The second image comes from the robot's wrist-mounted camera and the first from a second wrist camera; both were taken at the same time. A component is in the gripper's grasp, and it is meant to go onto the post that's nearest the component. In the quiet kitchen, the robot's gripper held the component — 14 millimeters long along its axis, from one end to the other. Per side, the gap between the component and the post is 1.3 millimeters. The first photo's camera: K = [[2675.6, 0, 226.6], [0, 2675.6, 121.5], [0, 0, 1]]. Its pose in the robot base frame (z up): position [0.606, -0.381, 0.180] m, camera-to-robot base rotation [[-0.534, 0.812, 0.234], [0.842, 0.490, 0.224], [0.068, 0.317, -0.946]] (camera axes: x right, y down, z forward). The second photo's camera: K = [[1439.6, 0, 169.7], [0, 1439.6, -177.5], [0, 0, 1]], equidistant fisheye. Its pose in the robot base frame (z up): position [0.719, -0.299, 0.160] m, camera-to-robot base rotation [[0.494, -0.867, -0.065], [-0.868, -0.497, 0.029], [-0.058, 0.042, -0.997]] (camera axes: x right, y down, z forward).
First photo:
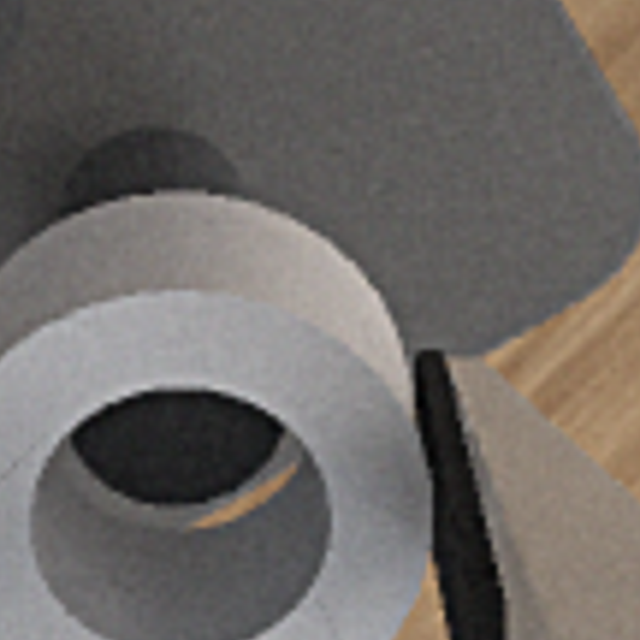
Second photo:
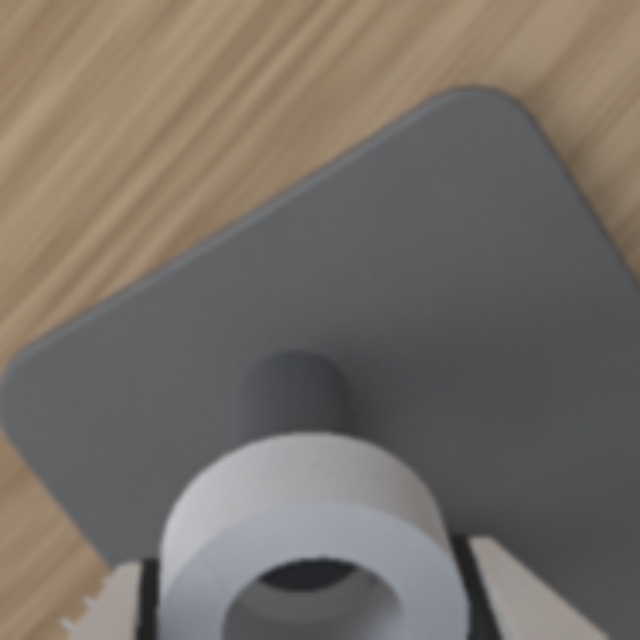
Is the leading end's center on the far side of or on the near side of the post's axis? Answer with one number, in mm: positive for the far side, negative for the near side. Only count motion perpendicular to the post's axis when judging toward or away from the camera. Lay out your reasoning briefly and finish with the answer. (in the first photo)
The first photo: leading end at (177, 406), post at (176, 404)
The second photo: leading end at (303, 555), post at (302, 536)
Let g be the gap along the axis, d the offset away from the first photo's camera, and s the offset to the right in the first photo
s ≈ 0.0 mm
In the first photo it looks 0.2 mm out along the axis: 0.42 g + 0.91 d = 0.2
In the second photo it looks 1.8 mm out along the axis: 0.51 g - 0.86 d + 0.07 s = 1.8
Solving: g = 2.2 mm, d = -0.8 mm
So: -0.8
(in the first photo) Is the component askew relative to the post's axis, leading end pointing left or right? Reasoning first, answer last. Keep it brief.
Leading end at (177, 406)
10 mm back along its center line: (179, 487)
If it were straight, that would be at (186, 483)
The difference has a component of 7.7 px left
At about 18.29 px/mm, that's 7.7 / 18.29 = 0.4 mm
Its tail end leans asin(0.4 / 10) = 2° that way, so its leading end points right
So: right
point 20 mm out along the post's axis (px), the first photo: (196, 564)
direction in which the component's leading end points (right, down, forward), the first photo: [-0.03, -0.34, 0.94]
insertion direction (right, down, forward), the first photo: [-0.07, -0.32, 0.95]
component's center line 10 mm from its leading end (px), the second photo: (310, 608)
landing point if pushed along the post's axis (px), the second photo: (303, 543)
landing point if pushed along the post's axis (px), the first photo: (175, 391)
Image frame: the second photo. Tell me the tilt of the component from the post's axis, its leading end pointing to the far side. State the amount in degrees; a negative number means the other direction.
1
